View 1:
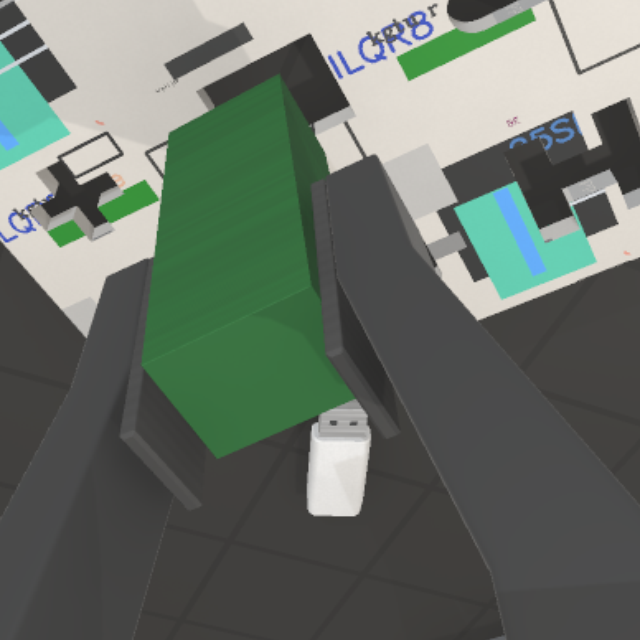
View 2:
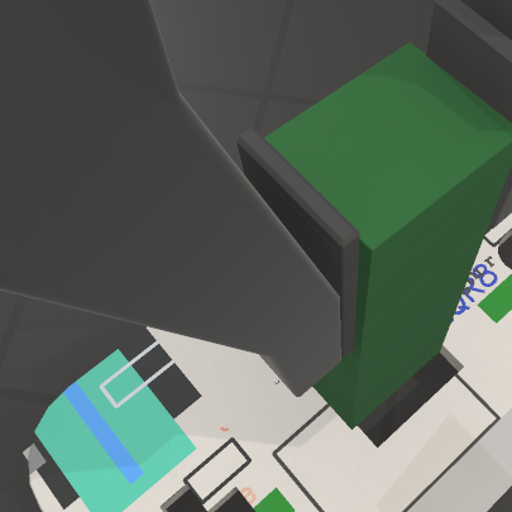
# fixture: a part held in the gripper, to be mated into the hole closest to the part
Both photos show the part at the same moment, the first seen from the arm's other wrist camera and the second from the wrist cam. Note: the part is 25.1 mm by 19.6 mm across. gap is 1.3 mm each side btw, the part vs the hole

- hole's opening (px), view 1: (276, 103)
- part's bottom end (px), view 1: (247, 142)
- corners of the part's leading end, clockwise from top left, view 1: (168, 132), (279, 73), (325, 152), (218, 206)
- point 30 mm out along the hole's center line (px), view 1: (279, 176)
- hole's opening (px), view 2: (388, 370)
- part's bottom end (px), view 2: (364, 355)
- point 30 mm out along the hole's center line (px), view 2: (397, 328)
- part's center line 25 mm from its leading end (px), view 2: (371, 304)
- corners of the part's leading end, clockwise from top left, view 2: (288, 359), (376, 288), (440, 351), (351, 430)
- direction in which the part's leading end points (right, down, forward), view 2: [-0.03, 0.49, 0.87]
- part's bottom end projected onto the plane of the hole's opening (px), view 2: (362, 376)
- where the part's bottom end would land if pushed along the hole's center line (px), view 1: (248, 103)
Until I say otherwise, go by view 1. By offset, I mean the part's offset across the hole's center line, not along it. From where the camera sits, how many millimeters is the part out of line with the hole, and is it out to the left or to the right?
6.1 mm, to the left
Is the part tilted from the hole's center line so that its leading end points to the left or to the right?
left
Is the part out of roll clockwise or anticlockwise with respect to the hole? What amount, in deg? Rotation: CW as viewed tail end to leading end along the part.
0°
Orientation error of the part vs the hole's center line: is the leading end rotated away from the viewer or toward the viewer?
away
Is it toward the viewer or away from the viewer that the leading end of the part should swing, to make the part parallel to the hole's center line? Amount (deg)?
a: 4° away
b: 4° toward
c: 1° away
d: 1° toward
b
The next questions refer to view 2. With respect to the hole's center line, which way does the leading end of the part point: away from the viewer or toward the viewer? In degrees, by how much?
toward, 4°
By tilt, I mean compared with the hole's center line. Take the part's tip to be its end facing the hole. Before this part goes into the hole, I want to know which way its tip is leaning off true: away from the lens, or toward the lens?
Toward the lens
